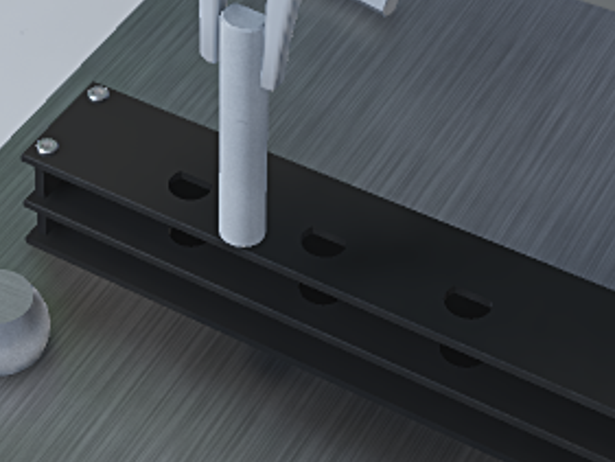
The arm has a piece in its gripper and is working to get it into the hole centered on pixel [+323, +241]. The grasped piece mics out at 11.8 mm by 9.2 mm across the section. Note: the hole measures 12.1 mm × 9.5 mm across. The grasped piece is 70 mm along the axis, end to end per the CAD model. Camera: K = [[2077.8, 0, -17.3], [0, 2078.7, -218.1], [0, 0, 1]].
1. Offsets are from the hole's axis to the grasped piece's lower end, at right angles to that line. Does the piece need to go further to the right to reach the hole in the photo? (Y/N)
Y
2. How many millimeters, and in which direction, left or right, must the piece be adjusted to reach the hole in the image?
21 mm, right
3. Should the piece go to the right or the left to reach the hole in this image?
The right
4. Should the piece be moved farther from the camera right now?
Yes
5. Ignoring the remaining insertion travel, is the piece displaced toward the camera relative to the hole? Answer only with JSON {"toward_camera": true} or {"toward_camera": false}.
{"toward_camera": true}
